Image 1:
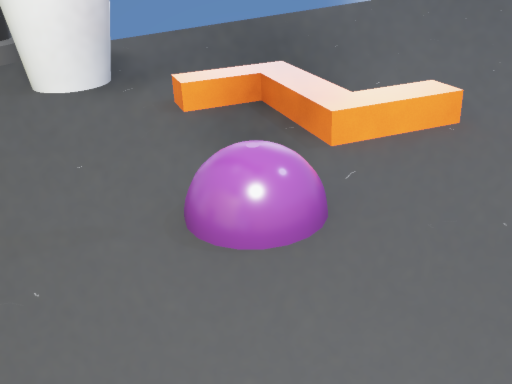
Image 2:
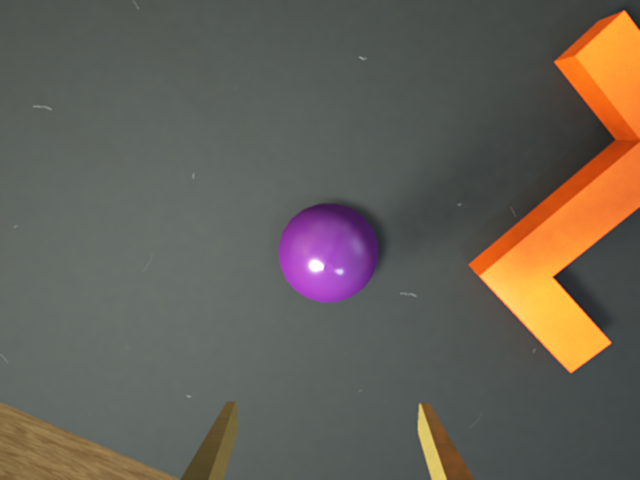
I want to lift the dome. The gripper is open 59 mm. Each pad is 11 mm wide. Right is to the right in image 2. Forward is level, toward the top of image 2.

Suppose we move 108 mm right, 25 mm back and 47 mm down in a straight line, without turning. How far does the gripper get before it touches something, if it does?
All the way
